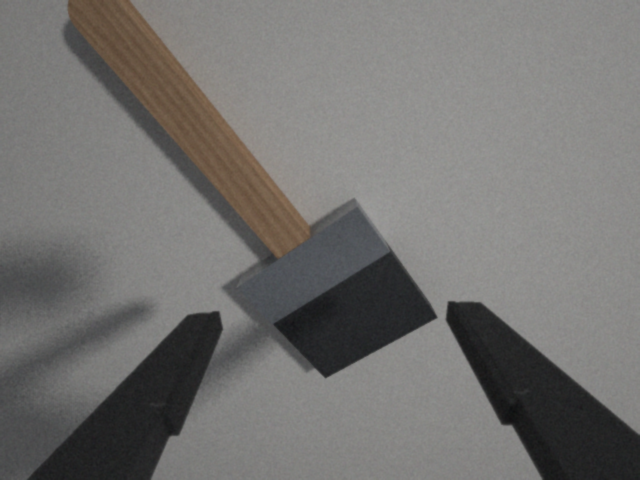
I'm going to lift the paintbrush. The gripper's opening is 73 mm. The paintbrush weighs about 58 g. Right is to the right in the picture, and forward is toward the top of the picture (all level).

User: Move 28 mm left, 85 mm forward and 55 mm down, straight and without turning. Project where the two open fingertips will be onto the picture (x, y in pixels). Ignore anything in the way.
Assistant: (160, 44) and (355, 31)

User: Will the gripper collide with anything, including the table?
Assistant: Yes
